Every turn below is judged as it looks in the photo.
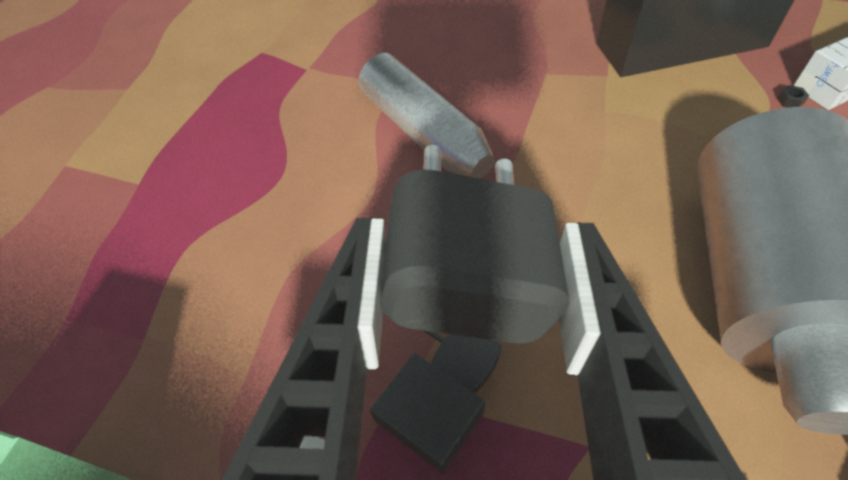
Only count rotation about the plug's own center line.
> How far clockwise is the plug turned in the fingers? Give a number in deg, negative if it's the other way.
13
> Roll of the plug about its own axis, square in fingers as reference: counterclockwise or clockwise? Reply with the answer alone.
clockwise
